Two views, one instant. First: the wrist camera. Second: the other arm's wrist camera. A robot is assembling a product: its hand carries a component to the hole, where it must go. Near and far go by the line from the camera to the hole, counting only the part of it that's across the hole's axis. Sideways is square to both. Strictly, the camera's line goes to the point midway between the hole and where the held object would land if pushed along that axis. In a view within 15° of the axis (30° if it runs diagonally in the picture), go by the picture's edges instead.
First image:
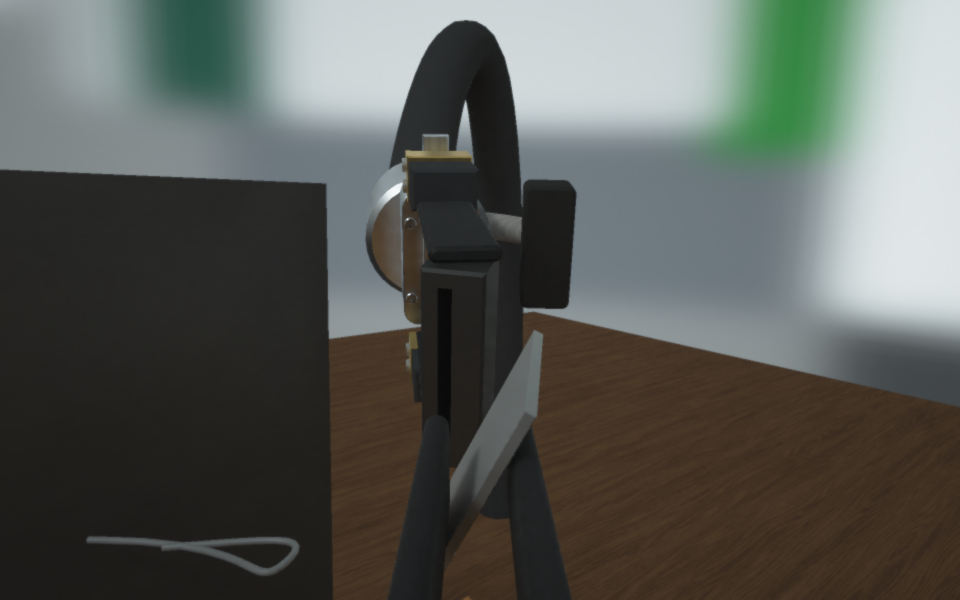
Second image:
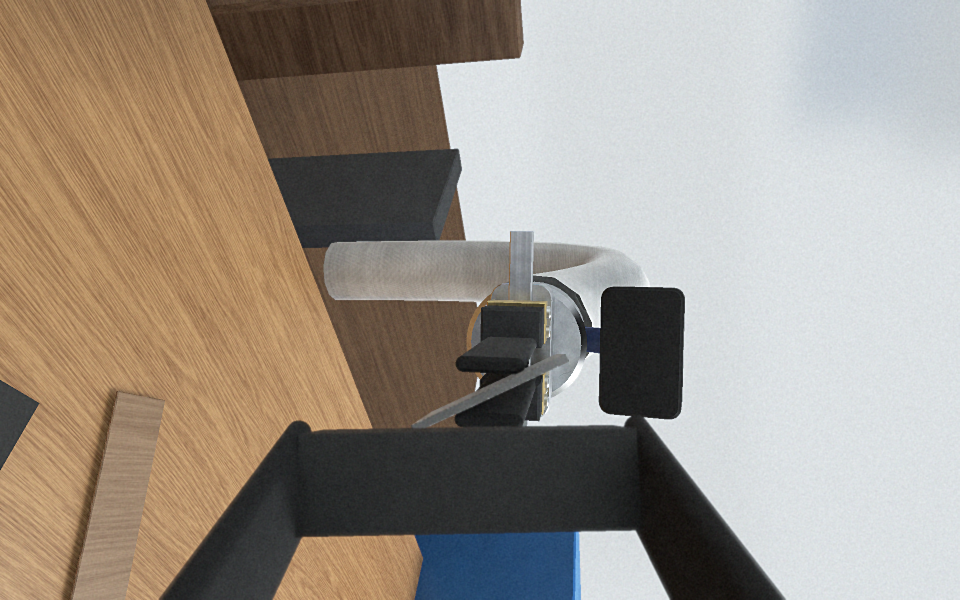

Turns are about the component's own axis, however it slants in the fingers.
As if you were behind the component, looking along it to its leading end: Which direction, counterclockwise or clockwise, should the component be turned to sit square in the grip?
Counterclockwise
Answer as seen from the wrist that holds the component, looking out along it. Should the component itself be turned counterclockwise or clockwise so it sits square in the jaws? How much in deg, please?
Counterclockwise, 26.5 degrees
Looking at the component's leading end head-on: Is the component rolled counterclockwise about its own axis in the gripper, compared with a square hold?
Yes
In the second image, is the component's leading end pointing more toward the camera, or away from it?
Toward
